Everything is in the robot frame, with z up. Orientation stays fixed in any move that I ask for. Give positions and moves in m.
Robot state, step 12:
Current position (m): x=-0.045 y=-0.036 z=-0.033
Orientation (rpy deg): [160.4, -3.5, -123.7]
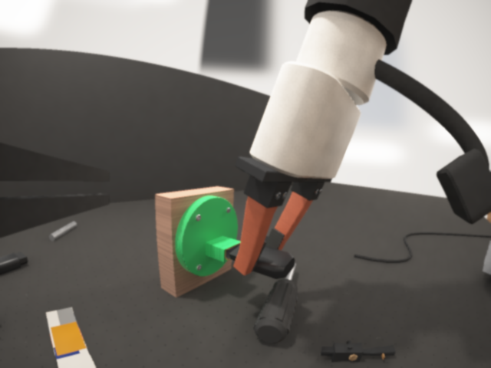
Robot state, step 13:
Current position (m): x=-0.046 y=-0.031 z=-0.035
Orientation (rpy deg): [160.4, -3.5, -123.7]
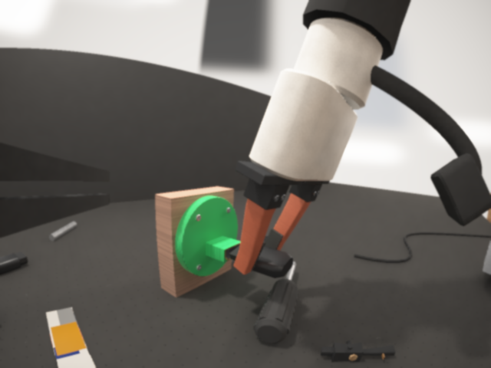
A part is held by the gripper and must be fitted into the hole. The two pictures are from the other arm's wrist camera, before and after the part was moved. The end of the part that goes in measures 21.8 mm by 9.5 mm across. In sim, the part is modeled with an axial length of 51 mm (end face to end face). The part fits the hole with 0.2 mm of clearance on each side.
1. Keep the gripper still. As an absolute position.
x=-0.046 y=-0.031 z=-0.035

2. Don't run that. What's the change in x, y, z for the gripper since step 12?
x=-0.001 y=0.005 z=-0.002
